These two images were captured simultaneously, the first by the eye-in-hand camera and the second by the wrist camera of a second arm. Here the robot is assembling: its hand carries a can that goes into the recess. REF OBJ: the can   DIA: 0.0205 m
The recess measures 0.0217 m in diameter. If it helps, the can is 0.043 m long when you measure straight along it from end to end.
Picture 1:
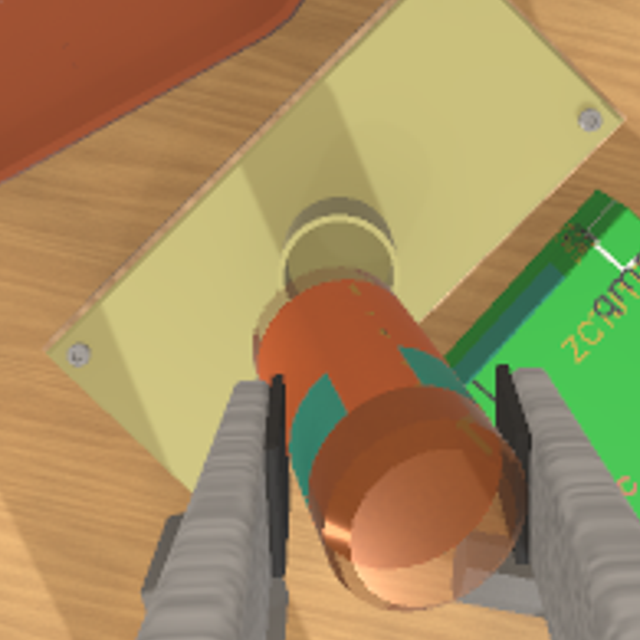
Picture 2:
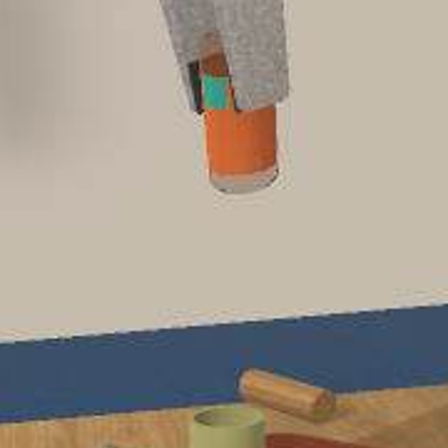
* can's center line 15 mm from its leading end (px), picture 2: (241, 134)
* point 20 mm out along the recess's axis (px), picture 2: (225, 356)
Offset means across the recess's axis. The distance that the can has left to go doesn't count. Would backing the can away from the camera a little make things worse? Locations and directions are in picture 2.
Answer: Yes
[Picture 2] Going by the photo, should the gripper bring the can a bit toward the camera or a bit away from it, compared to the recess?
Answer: A bit toward the camera, 5 mm.
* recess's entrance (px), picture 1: (338, 276)
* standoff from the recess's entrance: 72 mm
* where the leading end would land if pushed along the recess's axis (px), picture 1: (331, 235)
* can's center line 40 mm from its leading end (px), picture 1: (423, 508)
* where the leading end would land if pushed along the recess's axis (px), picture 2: (247, 412)
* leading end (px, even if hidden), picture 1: (327, 334)
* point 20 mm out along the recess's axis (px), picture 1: (338, 300)
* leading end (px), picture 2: (244, 183)
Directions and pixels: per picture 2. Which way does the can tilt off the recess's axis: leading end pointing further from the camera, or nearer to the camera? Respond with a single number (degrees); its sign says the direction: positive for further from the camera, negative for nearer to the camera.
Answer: 17
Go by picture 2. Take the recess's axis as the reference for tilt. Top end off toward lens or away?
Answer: toward
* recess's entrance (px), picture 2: (226, 416)
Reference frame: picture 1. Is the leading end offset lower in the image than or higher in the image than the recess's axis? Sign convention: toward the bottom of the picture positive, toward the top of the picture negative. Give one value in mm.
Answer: -8
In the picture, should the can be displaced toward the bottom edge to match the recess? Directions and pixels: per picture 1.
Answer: Yes
